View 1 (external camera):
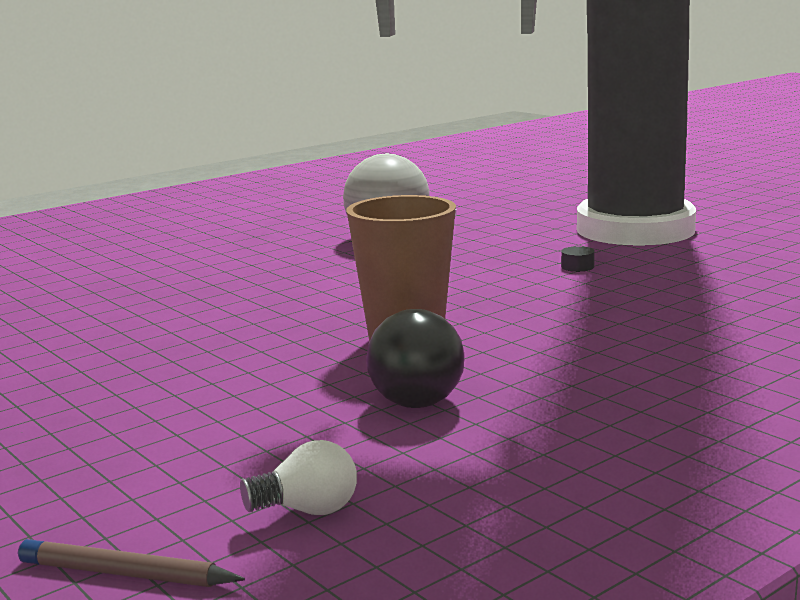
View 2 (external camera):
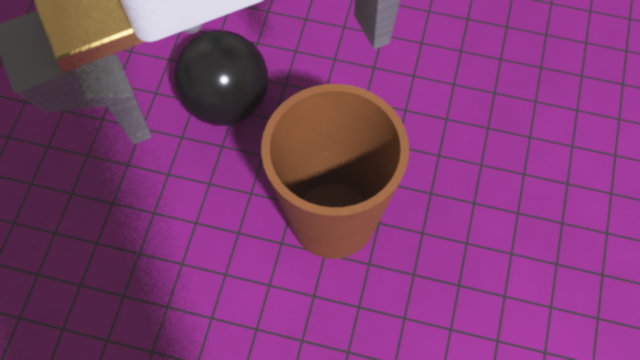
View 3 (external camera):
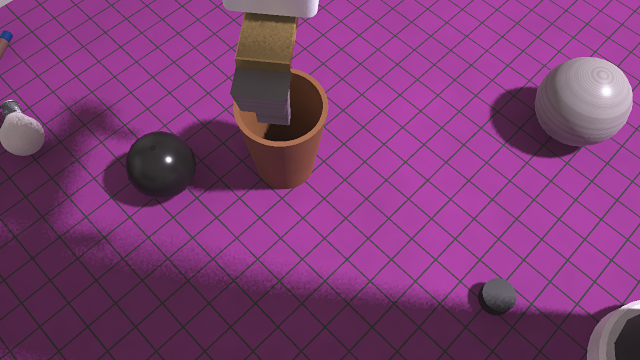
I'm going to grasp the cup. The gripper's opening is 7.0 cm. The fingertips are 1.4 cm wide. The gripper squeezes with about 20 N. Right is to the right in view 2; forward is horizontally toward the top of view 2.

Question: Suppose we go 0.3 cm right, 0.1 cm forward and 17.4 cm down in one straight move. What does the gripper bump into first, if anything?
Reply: The cup
